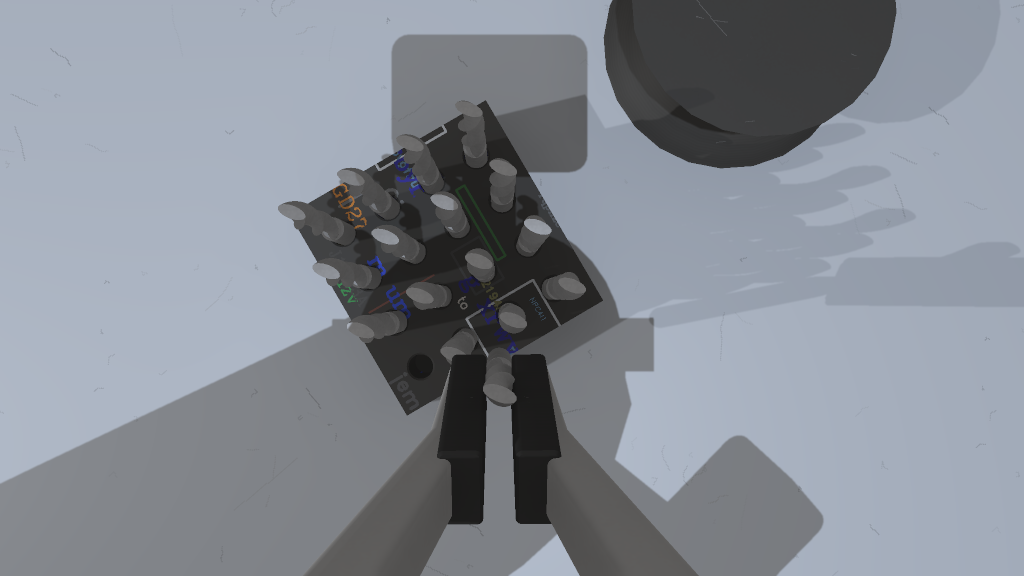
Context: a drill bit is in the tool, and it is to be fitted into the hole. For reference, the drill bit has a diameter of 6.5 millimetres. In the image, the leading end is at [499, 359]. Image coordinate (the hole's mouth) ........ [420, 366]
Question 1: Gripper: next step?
Shift the drill bit 23.2 mm left and 3.3 mm down in the image. Then slide it straight in.
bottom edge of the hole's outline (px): [420, 378]
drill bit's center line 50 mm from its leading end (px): [499, 381]
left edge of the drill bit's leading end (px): [489, 359]
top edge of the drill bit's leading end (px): [499, 349]
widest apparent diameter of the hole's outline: 24 px
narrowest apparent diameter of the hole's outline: 24 px
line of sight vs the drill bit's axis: 5°
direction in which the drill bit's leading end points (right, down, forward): [-0.01, 0.01, 1.00]
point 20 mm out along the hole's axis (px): [412, 373]
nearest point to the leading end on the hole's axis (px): [415, 370]
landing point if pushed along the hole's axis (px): [499, 355]
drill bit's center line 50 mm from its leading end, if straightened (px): [499, 380]
